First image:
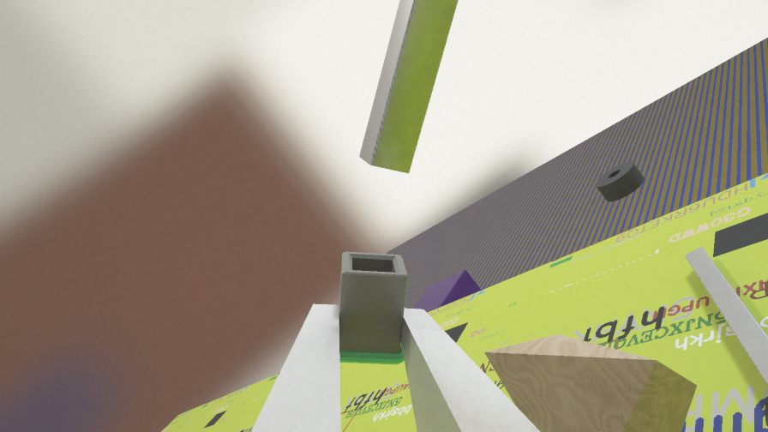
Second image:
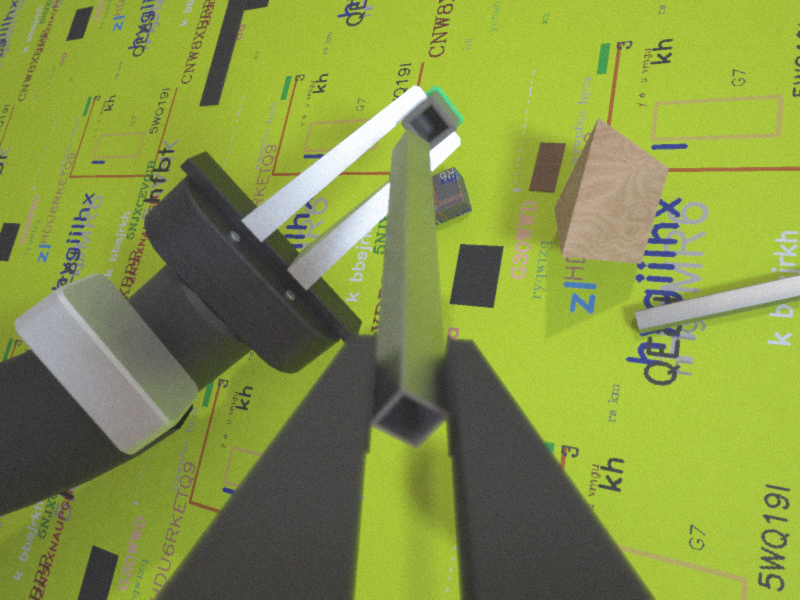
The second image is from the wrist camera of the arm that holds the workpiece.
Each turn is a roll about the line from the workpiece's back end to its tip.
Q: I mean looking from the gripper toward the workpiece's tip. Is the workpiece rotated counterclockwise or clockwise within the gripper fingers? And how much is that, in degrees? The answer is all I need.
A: Clockwise, 32°

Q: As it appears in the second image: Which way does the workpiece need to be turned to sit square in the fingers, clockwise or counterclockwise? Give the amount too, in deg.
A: Counterclockwise, 32°

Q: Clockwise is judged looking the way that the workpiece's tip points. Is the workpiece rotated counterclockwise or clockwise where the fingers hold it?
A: Clockwise
